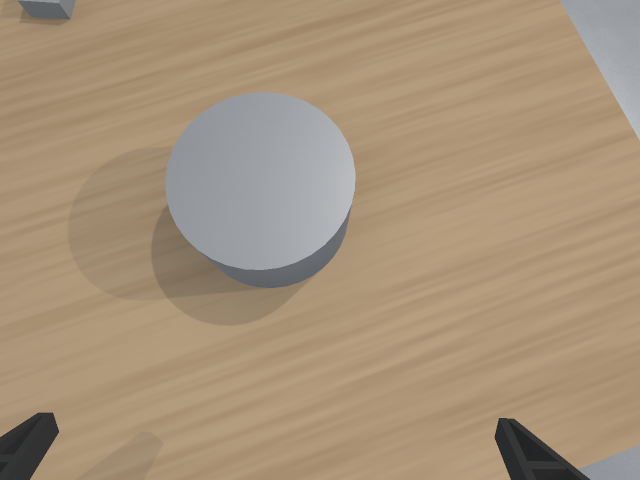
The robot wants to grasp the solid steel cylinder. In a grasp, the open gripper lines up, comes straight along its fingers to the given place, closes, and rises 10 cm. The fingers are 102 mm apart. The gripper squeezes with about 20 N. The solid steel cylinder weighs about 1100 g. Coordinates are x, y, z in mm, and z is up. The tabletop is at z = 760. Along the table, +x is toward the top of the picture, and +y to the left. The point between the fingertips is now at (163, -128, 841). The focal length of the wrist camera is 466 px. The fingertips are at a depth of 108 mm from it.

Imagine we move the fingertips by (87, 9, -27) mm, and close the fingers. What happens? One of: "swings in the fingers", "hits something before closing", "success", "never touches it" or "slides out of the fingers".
never touches it

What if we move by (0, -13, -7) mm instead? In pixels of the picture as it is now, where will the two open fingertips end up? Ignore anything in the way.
(125, 418) and (539, 423)

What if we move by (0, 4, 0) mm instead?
(36, 422) and (477, 427)

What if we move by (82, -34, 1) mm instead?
(219, 105) and (592, 109)

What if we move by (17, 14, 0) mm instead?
(8, 345) and (431, 351)
